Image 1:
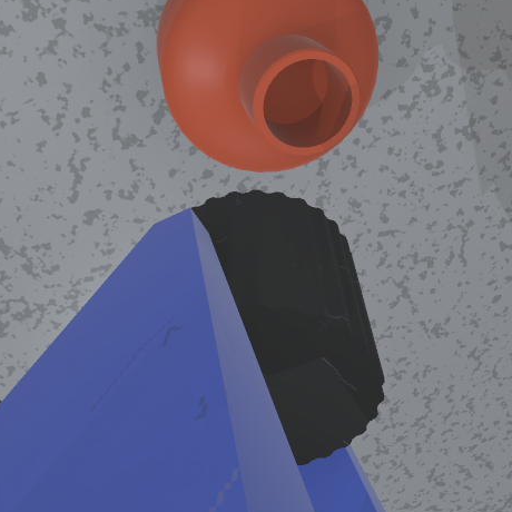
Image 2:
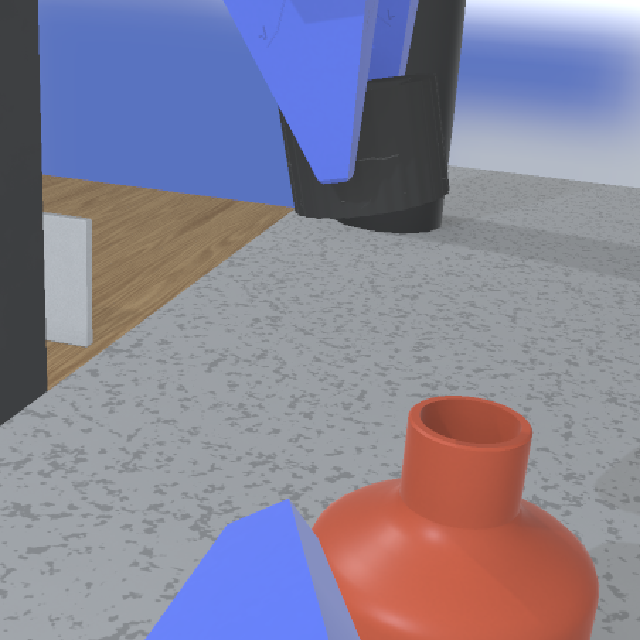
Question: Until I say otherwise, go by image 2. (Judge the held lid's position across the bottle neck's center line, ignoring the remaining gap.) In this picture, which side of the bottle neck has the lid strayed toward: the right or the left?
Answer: It has strayed toward the left.

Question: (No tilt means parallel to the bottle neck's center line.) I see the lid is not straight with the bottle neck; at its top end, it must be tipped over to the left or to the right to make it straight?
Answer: It must be tipped to the right.

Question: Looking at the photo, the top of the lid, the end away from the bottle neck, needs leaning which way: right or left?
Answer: right

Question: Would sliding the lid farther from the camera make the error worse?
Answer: Yes

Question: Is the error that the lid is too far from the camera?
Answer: Yes

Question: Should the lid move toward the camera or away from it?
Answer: toward
